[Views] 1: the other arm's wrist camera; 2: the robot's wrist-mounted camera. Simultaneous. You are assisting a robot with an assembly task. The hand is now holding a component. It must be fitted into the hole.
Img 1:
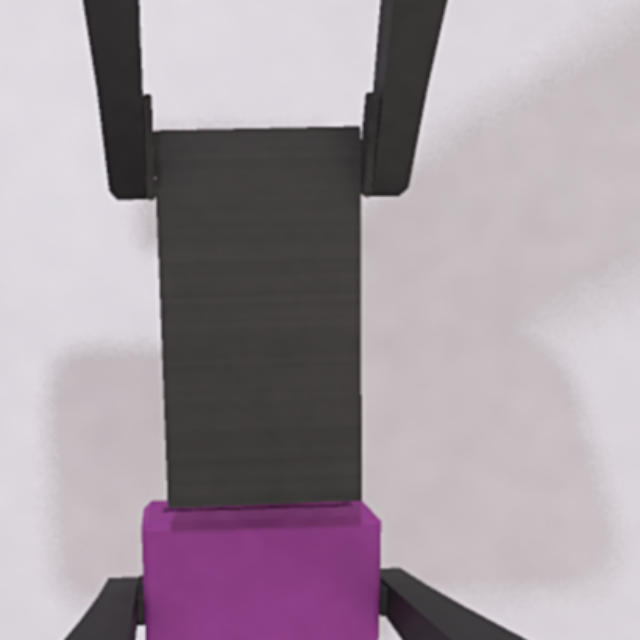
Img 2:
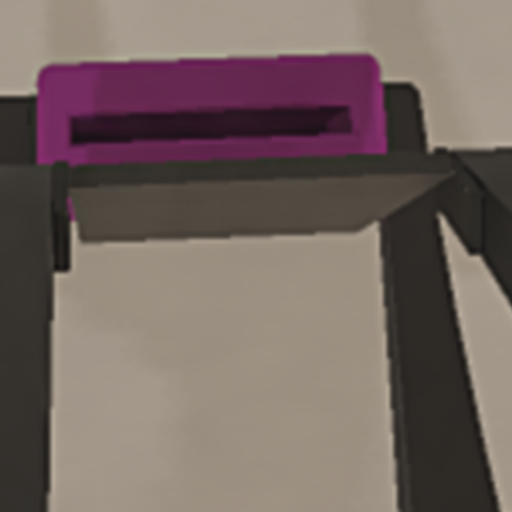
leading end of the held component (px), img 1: (264, 503)
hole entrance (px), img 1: (256, 506)
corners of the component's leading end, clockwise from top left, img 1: (167, 506), (359, 498), (362, 500), (167, 508)
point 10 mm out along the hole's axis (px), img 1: (256, 462)
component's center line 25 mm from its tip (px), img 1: (262, 380)
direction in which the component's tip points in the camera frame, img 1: [0.03, 0.99, 0.14]
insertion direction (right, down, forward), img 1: [0.02, 0.98, 0.20]
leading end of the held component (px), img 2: (219, 230)
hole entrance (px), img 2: (211, 124)
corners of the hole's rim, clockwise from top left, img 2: (69, 115), (351, 105), (353, 134), (70, 144)
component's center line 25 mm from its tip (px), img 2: (230, 213)
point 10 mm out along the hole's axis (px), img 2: (216, 118)
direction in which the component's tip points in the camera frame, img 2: [-0.03, 0.28, 0.96]
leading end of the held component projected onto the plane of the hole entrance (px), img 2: (217, 231)
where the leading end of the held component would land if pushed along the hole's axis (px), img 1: (264, 525)
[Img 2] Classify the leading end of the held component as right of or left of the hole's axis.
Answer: right
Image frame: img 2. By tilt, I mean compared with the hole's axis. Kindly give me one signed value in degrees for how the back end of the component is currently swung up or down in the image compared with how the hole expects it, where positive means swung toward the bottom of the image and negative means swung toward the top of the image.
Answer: -3°
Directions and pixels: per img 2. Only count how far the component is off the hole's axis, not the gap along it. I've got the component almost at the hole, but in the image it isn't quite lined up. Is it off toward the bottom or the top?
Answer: bottom
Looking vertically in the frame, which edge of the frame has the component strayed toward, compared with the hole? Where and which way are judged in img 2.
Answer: The bottom edge
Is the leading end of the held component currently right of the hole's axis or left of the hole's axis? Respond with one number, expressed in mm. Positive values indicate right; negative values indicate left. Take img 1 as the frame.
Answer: 1.7
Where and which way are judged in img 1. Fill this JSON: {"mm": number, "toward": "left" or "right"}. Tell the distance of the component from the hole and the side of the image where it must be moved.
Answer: {"mm": 1.7, "toward": "left"}
